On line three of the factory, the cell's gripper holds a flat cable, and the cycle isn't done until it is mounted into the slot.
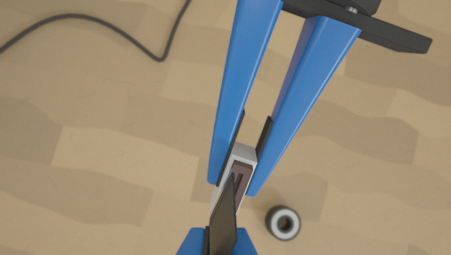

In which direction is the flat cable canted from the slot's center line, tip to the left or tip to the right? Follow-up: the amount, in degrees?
1° left
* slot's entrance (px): [232, 197]

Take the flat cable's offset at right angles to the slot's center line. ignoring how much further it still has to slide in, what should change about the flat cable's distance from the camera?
make it farther
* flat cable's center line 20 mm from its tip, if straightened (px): [219, 219]
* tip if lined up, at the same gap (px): [231, 198]
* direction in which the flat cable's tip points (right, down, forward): [0.00, -0.24, 0.97]
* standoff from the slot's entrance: 1 mm

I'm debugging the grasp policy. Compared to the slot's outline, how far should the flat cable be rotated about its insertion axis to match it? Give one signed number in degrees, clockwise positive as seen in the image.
-5°

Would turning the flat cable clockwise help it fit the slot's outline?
No.
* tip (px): [221, 191]

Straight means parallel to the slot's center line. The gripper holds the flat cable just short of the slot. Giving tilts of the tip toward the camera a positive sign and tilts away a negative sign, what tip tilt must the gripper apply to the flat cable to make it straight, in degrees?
+3°

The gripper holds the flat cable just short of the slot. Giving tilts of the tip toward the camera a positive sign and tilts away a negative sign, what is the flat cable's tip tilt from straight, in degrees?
-3°
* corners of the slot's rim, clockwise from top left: [238, 173], [243, 174], [225, 220], [221, 219]
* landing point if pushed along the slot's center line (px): [222, 190]
